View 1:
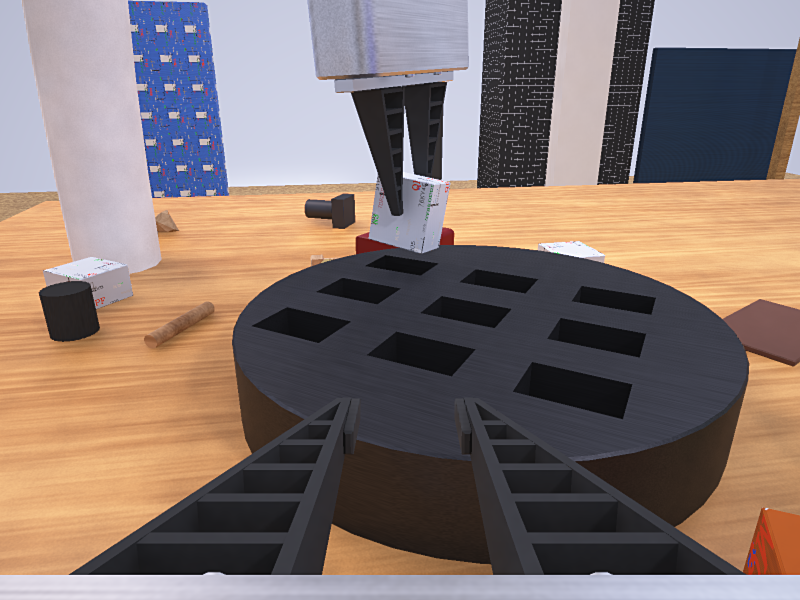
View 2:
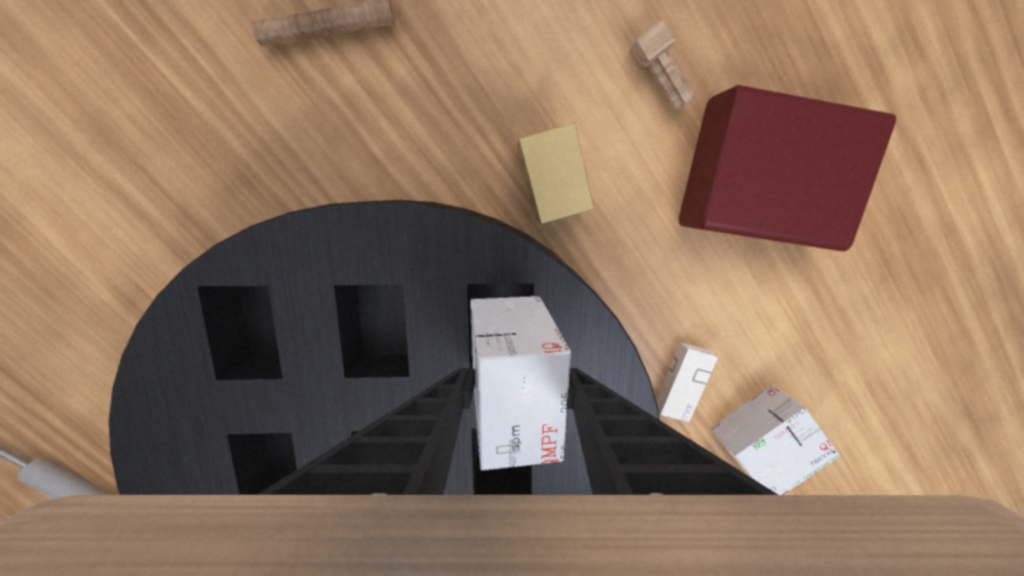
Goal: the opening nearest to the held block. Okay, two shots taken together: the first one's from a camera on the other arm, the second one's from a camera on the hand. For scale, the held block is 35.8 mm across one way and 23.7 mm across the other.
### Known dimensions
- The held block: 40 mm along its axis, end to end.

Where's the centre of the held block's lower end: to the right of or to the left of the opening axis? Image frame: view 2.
Right
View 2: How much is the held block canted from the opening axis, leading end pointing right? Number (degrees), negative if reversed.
-6.4
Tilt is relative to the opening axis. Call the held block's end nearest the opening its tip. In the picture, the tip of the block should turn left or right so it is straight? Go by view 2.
right
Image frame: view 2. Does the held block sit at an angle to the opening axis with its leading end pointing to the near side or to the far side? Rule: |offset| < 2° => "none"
Near side
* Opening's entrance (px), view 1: [402, 264]
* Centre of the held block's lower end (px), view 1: [403, 243]
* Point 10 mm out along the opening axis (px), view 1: [402, 248]
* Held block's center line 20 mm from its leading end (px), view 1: [409, 211]
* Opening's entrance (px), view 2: [501, 330]
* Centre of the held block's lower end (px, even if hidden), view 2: [505, 343]
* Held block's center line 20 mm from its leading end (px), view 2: [513, 373]
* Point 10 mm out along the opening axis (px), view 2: [501, 339]
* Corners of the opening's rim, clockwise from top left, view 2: [466, 284], [534, 283], [533, 374], [469, 375]
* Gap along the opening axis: 13 mm
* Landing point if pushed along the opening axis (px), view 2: [505, 331]
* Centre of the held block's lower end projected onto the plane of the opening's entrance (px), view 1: [403, 264]
